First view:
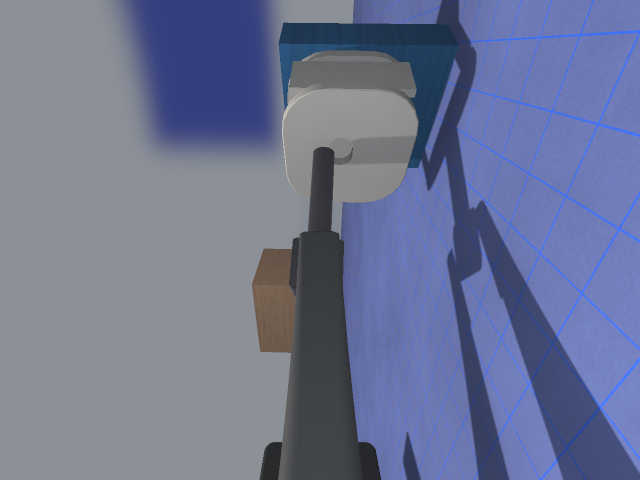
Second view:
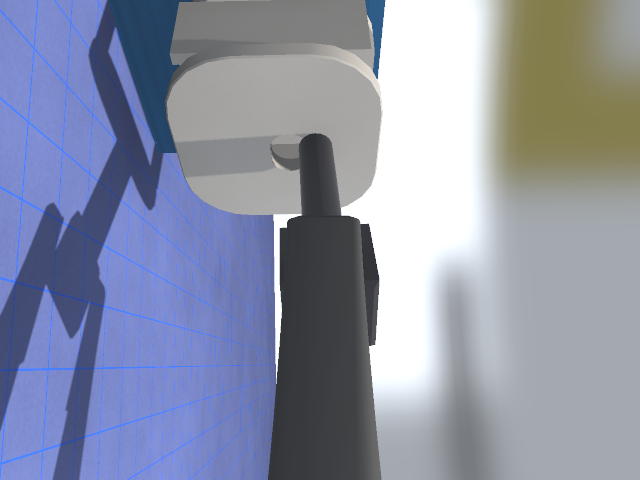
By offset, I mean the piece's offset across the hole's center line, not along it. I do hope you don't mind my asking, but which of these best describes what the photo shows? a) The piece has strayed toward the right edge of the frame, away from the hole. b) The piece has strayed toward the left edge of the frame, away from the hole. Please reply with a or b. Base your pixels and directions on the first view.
b
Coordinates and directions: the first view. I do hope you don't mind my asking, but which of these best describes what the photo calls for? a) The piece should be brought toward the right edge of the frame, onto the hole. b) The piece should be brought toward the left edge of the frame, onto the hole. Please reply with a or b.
a
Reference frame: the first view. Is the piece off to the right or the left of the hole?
It's off to the left.
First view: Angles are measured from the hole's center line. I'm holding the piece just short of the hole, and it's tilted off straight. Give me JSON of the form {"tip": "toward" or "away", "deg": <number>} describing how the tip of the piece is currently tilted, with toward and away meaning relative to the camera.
{"tip": "toward", "deg": 15}
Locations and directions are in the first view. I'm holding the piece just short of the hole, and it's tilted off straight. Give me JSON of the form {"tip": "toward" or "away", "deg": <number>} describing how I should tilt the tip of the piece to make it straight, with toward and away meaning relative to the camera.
{"tip": "away", "deg": 15}
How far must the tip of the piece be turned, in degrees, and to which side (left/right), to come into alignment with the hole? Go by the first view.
2 degrees, left
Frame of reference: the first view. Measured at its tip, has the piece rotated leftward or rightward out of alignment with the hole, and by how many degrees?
Rightward, 2°
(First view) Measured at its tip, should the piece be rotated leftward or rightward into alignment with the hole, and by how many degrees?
Leftward, 2°
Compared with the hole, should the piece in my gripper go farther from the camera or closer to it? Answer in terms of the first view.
It should go closer to the camera.
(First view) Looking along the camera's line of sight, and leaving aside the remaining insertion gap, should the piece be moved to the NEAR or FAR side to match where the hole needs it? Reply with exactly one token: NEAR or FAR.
NEAR
